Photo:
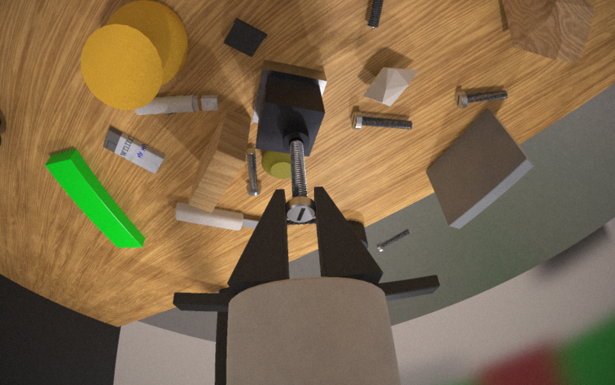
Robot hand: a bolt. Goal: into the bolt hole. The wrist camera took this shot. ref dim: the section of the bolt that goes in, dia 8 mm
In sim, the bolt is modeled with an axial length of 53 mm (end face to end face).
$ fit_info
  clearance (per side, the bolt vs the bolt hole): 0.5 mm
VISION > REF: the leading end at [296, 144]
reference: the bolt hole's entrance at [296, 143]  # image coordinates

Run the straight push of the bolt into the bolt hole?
Yes. It's lined up and straight, so guide it straight in.
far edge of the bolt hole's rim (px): [296, 148]
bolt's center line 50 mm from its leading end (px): [300, 210]
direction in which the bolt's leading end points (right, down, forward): [-0.07, -0.75, 0.66]
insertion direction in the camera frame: [-0.07, -0.75, 0.66]
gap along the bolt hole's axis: 1.6 mm
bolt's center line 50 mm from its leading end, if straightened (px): [300, 210]
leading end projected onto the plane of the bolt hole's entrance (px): [296, 143]
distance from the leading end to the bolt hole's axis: 0.2 mm
